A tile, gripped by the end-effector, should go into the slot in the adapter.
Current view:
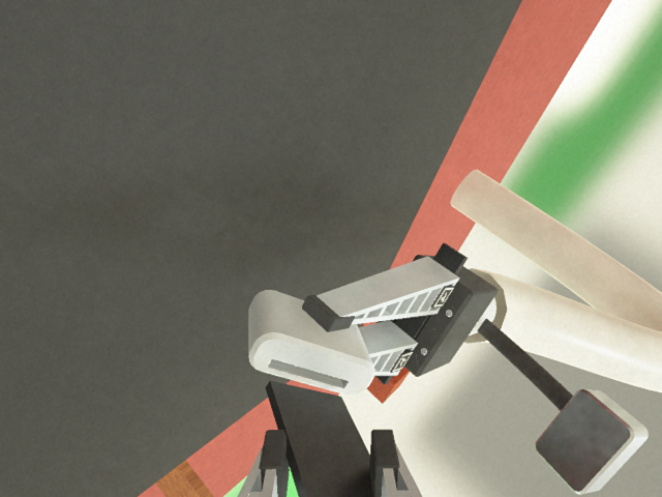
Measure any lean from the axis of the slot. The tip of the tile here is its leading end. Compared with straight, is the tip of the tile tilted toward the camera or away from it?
The tip is tilted 6° toward the camera.
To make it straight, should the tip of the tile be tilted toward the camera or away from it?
The tip should be tilted 6° away from the camera.
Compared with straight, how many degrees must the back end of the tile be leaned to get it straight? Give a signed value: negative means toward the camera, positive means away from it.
-6°
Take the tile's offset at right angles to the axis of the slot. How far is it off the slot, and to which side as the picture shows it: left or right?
3.2 mm to the left
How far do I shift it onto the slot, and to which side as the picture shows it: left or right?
3.2 mm to the right
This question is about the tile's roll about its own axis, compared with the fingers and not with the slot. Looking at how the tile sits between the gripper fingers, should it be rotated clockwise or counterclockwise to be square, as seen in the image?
Counterclockwise
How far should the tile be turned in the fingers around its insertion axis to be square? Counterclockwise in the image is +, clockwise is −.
34°
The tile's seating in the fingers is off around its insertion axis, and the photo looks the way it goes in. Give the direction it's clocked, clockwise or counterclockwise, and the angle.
clockwise, 34°
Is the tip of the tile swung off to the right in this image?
No.
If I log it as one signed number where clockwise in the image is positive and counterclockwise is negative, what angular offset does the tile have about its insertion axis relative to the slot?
6°
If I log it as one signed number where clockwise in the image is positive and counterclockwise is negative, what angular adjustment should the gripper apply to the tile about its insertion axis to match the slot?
-6°
